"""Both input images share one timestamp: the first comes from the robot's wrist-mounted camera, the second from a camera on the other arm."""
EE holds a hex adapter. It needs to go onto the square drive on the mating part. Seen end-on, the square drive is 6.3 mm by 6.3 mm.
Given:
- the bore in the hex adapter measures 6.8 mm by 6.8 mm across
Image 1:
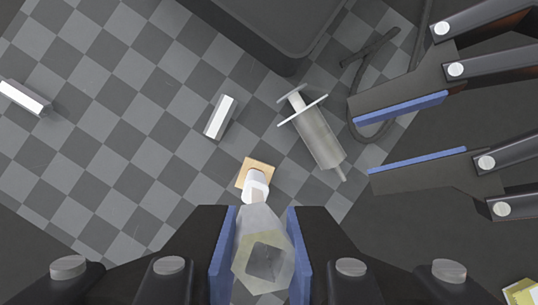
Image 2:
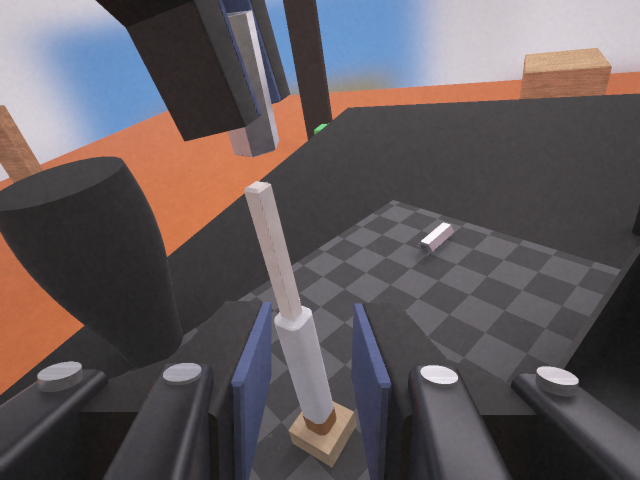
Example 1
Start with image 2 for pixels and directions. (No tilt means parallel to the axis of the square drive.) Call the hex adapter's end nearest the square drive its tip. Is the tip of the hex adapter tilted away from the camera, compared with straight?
Yes

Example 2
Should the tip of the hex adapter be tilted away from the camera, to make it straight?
No

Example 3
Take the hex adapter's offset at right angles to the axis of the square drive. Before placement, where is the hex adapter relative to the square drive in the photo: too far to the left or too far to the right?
It's too far to the right.

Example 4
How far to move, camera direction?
1.4 mm away from the camera.

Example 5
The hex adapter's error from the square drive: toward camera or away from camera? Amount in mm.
Toward camera, 1.4 mm.

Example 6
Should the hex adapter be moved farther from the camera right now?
Yes
